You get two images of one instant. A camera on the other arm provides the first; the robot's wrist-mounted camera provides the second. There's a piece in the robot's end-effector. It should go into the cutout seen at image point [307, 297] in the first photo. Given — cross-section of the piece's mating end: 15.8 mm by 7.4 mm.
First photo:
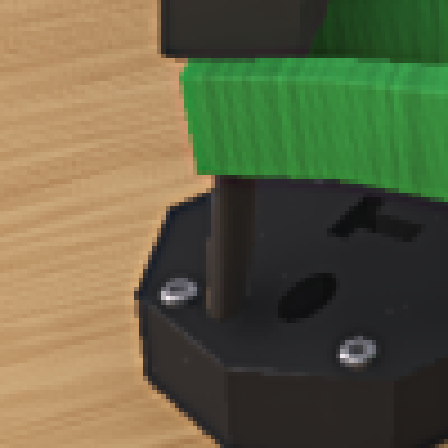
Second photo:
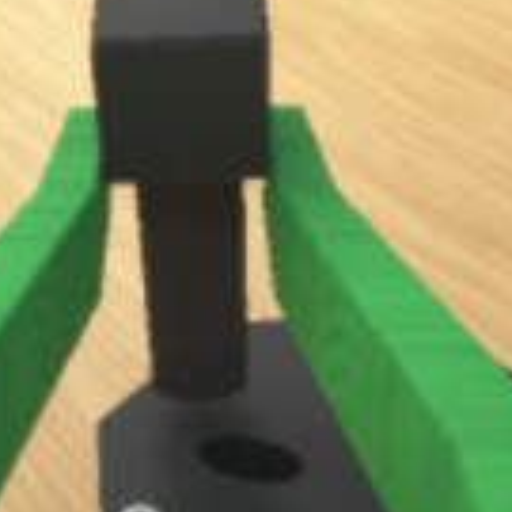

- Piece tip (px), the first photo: (228, 297)
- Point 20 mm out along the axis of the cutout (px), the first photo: (305, 202)
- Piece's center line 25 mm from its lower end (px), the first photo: (235, 179)
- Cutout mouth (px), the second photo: (250, 459)
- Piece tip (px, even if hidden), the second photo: (200, 386)
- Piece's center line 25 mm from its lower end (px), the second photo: (194, 273)
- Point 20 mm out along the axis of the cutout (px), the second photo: (250, 358)
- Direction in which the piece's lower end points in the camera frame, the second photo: [0.03, 0.81, 0.58]
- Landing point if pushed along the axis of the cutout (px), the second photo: (200, 400)
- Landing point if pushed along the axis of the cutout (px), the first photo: (229, 311)
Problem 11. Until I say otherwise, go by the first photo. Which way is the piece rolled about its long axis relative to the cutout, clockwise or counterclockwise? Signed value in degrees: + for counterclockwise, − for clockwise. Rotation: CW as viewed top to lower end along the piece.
+18
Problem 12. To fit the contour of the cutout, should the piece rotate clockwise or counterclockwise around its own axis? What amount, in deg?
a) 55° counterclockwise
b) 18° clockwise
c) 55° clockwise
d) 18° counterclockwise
b
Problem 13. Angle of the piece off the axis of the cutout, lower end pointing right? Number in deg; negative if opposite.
-6
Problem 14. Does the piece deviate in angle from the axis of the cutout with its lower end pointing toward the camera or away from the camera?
Away
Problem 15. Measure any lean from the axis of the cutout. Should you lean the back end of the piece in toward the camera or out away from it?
away
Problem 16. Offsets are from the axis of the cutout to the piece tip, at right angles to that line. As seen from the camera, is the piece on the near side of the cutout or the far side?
near
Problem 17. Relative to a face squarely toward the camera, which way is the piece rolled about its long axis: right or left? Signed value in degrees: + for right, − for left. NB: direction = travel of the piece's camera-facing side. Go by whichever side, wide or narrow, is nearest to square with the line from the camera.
-13
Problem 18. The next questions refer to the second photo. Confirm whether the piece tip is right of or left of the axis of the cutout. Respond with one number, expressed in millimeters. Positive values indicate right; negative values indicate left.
-7.7
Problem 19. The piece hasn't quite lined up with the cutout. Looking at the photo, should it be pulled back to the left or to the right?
It should be pulled back to the right.
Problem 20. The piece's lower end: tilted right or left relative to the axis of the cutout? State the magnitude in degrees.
Right, 1°
